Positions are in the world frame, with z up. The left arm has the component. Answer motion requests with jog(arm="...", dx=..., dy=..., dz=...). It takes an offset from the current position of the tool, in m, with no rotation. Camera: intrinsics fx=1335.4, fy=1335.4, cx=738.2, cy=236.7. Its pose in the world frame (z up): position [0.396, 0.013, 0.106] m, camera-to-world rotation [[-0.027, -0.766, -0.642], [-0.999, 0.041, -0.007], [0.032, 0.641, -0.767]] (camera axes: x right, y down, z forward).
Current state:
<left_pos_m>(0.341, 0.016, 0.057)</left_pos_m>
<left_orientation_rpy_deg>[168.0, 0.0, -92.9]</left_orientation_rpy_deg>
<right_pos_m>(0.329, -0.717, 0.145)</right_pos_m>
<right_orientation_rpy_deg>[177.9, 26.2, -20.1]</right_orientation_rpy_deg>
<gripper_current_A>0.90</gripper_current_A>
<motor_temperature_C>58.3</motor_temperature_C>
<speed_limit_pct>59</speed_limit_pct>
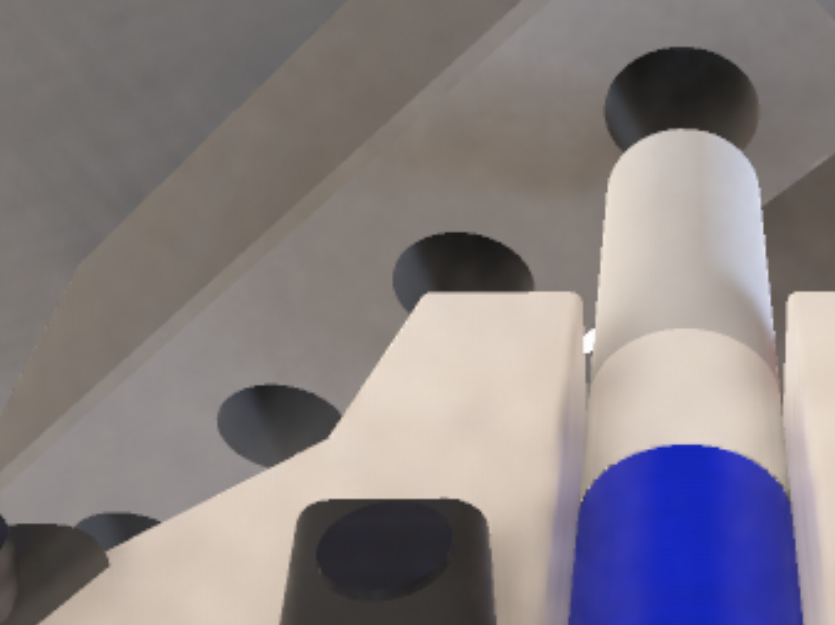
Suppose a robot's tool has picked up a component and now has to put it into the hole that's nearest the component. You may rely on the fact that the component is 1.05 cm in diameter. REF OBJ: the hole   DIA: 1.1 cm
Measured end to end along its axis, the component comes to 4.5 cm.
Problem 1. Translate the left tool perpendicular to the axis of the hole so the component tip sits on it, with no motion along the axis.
jog(arm="left", dx=0.003, dy=0.000, dz=0.000)

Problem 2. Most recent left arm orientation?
[168.0, 0.0, -92.9]

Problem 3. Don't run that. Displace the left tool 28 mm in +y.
jog(arm="left", dx=0.000, dy=0.028, dz=0.000)
